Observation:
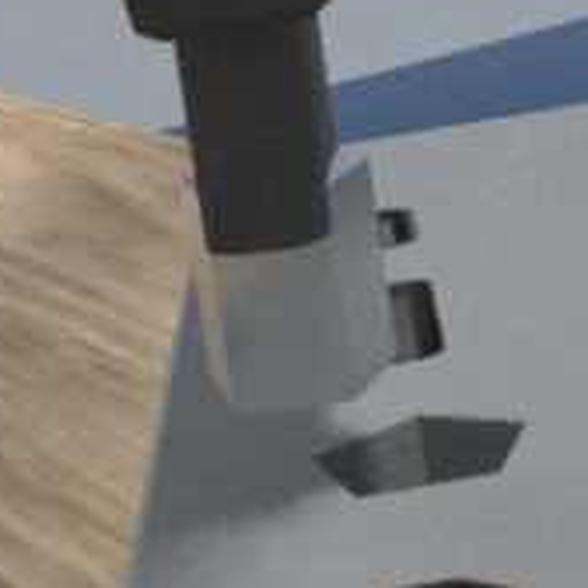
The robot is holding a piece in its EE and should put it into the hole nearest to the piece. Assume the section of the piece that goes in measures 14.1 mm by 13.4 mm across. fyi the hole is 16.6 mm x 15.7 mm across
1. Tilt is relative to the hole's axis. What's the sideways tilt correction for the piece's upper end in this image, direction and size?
Left, 2°
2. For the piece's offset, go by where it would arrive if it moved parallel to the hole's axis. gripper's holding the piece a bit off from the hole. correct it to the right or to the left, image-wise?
to the right
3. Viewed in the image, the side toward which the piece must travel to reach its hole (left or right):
Right
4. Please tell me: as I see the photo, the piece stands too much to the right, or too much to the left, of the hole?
Too much to the left
